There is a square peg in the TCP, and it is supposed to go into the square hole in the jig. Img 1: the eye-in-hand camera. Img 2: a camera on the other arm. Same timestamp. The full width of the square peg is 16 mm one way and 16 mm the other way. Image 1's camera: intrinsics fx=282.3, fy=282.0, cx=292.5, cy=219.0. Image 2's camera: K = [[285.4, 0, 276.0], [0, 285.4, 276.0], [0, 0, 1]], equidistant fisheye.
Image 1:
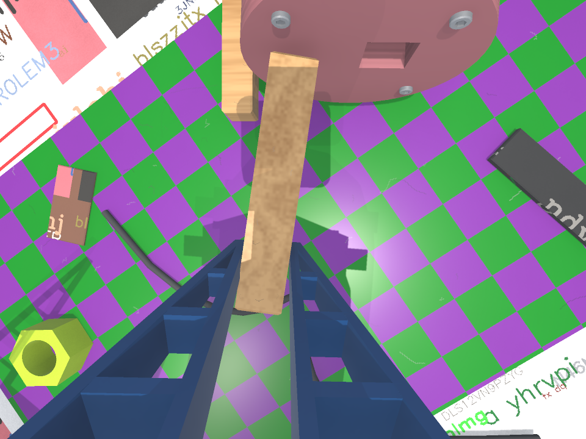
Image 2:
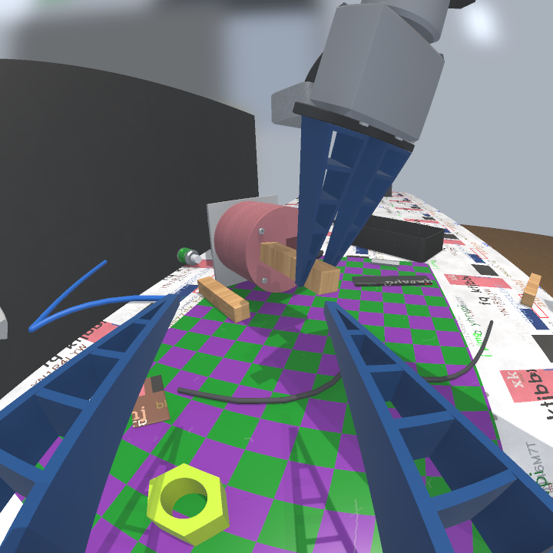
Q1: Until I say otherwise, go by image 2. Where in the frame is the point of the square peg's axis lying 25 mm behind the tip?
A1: (281, 257)
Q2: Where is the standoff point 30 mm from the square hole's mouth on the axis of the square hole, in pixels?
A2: (313, 252)
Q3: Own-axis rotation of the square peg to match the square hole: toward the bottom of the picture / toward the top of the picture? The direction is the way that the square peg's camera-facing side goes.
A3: Down
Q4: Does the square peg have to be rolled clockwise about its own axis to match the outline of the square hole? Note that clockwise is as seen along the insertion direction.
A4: No
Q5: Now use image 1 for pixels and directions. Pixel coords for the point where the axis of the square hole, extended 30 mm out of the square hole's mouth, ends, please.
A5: (381, 141)
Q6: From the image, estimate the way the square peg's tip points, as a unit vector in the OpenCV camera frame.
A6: [0.15, -0.99, -0.05]
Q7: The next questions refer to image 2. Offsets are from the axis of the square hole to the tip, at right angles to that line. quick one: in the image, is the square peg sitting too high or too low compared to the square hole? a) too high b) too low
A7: b
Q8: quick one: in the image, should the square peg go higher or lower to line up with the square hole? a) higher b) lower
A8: a
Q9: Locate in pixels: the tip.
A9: (267, 250)
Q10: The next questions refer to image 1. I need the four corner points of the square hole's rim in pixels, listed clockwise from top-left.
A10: (367, 42), (420, 42), (403, 68), (358, 67)
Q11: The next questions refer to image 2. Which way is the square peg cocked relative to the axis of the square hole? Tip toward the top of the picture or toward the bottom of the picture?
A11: Up
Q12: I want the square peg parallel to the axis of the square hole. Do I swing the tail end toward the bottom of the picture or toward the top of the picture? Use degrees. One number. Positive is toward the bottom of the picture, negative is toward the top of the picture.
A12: -2
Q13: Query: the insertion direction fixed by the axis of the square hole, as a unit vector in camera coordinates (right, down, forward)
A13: [-0.57, -0.29, 0.77]
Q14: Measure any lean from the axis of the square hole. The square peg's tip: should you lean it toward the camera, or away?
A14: toward
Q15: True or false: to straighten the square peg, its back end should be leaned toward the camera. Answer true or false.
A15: false
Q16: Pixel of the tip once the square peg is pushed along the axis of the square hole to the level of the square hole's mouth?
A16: (264, 249)
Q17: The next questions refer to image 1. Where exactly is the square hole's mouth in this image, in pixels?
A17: (387, 56)
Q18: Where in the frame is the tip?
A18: (294, 65)
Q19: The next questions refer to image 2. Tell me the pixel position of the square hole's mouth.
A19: (293, 245)
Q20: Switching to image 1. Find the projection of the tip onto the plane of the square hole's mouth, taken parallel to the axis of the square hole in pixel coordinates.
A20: (294, 51)
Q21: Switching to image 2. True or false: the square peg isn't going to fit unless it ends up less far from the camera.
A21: False
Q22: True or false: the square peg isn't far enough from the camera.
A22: True
